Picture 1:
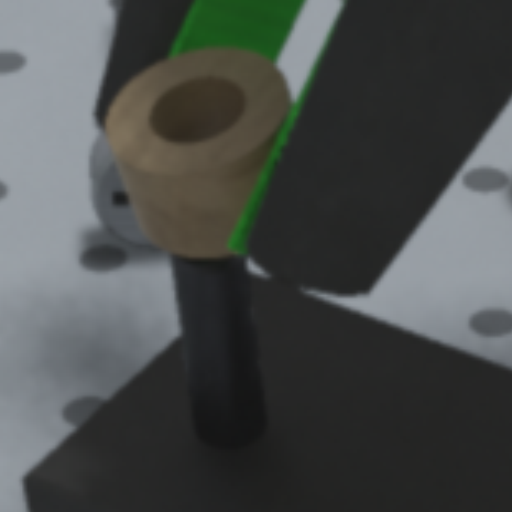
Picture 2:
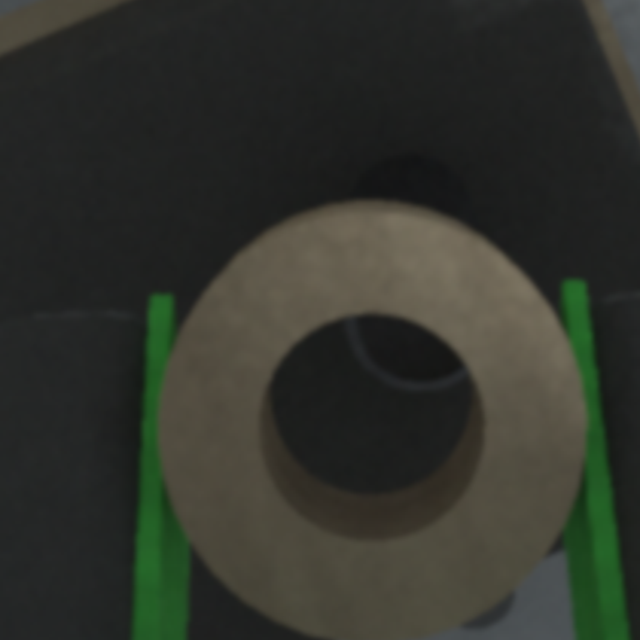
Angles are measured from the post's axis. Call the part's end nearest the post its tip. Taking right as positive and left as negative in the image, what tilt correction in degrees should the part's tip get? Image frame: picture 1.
-9°

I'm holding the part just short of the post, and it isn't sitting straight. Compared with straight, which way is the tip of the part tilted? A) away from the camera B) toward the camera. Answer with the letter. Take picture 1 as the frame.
A

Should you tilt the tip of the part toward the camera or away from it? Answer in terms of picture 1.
toward

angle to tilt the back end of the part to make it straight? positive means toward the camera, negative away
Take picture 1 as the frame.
-5°

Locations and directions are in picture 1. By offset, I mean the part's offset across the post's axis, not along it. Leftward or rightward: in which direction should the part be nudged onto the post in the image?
Leftward

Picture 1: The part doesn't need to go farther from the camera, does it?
Yes, it does.

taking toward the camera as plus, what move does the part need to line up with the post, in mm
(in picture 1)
-1 mm
